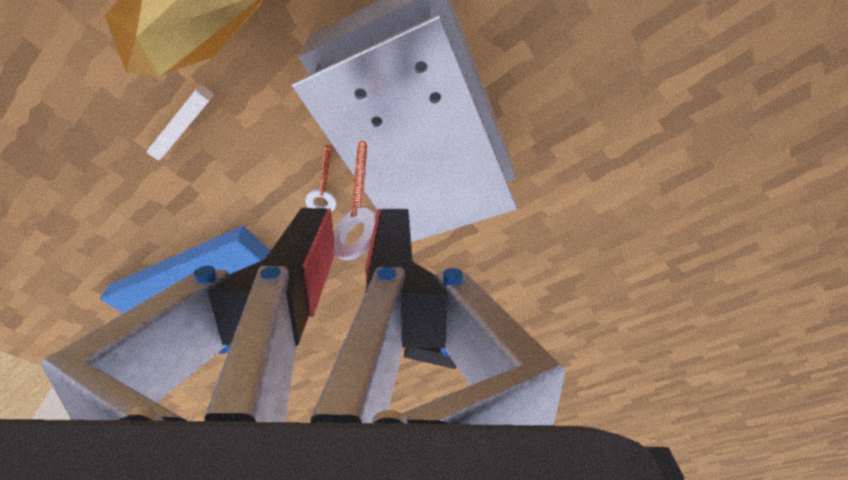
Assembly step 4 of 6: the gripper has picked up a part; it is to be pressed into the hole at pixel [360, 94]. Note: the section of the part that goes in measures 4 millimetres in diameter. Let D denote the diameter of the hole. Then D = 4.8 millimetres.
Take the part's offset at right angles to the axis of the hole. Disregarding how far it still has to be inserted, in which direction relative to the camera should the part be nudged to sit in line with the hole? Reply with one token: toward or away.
toward
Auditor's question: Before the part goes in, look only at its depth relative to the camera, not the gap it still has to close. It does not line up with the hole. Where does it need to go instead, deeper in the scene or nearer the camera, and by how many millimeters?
Nearer the camera, 8.3 mm
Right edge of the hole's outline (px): (366, 95)
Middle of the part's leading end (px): (362, 143)
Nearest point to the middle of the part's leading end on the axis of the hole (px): (354, 121)
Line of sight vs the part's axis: 44 deg
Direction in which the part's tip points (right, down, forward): [-0.01, -0.82, 0.57]
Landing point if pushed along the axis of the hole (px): (368, 115)
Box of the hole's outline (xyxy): [354, 88, 366, 99]
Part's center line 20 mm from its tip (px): (359, 184)
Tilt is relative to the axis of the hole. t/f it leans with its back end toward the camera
false
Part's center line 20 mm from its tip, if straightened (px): (356, 176)
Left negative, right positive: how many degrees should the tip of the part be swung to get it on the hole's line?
4°
